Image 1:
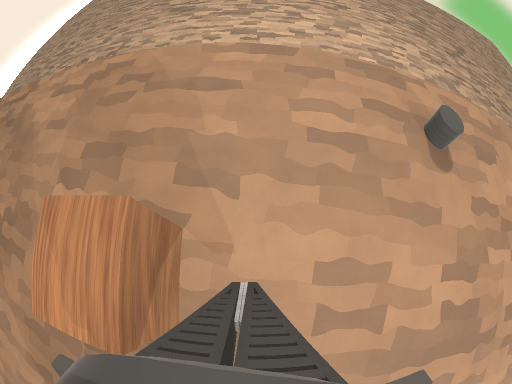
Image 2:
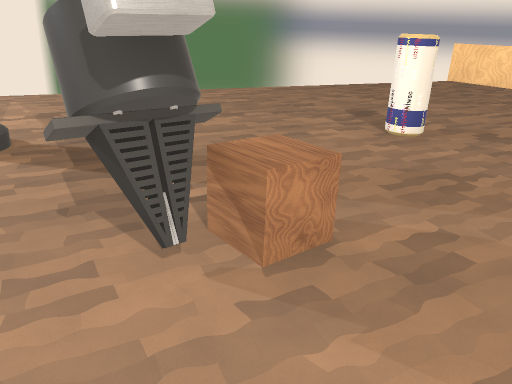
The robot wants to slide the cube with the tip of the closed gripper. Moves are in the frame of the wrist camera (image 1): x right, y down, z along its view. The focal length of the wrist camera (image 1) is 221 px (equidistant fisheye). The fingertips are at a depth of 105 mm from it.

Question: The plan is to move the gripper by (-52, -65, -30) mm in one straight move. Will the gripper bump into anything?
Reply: Yes

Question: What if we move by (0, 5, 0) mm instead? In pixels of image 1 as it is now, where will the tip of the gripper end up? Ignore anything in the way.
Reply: (244, 295)

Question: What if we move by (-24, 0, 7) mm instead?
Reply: (201, 280)

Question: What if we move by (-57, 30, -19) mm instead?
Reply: (137, 341)
